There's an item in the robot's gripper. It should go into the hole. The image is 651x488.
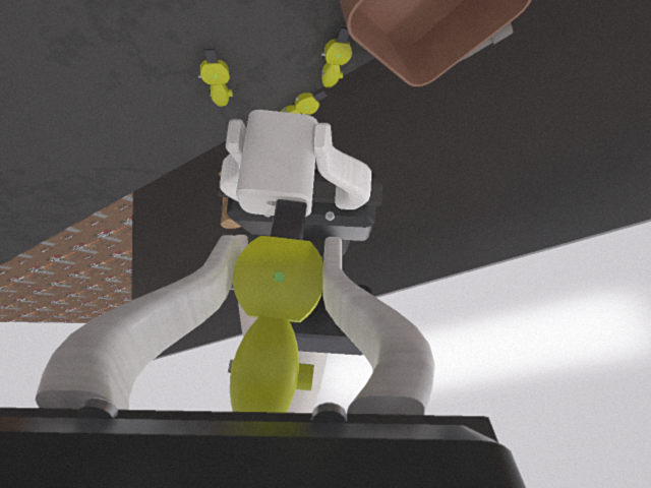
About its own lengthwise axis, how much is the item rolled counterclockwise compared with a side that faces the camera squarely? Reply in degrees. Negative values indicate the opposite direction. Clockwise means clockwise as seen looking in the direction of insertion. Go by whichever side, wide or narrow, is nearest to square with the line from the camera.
+5

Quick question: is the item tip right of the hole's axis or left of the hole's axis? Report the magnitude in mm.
Right, 2.8 mm

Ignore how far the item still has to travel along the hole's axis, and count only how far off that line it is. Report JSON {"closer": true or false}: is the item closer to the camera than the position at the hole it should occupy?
{"closer": true}

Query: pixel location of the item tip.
[291, 202]

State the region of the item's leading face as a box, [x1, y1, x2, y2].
[277, 198, 306, 205]

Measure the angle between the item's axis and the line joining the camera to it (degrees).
65°

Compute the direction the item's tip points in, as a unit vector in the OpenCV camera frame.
[0.09, -0.94, 0.34]

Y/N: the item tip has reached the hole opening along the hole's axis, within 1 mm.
Yes

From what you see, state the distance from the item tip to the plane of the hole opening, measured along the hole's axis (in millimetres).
0.4 mm

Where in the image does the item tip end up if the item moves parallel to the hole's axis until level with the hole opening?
[292, 201]

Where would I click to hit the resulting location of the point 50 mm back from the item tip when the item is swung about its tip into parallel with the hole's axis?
[276, 352]

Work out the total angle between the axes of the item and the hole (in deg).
2°
